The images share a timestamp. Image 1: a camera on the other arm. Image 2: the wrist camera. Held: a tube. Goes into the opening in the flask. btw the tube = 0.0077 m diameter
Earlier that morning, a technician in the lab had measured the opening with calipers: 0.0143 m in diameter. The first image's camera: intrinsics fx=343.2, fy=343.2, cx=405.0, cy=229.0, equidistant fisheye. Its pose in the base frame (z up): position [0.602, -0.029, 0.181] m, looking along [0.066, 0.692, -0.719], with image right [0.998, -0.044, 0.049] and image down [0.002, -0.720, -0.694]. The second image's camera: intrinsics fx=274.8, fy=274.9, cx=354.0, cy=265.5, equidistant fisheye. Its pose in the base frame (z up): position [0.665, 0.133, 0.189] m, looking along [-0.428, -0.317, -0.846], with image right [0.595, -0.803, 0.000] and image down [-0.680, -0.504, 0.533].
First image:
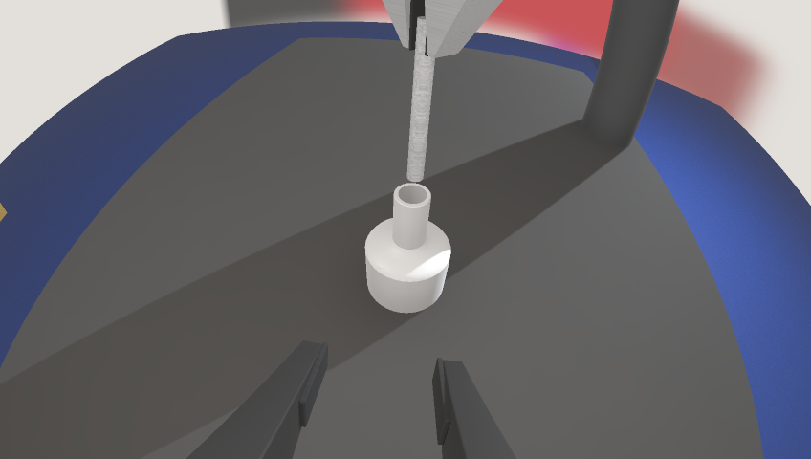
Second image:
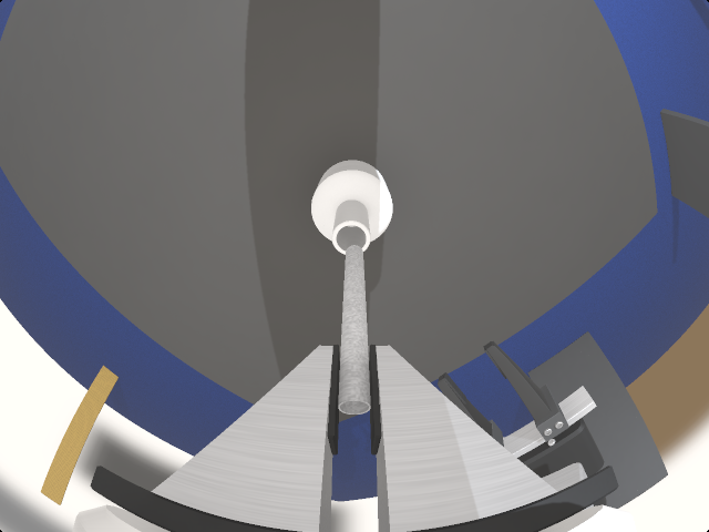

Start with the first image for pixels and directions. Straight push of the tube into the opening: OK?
Yes. It's lined up and straight, so guide it straight in.
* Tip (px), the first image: (415, 176)
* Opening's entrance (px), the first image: (412, 194)
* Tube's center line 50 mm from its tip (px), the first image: (423, 75)
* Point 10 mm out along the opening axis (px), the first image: (413, 178)
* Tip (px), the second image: (354, 252)
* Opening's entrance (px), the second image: (351, 239)
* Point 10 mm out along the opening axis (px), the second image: (351, 249)
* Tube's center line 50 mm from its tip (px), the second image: (354, 337)
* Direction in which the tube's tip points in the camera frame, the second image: [0.00, -0.53, 0.85]
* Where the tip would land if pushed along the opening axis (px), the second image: (354, 240)
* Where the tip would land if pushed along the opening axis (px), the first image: (413, 196)
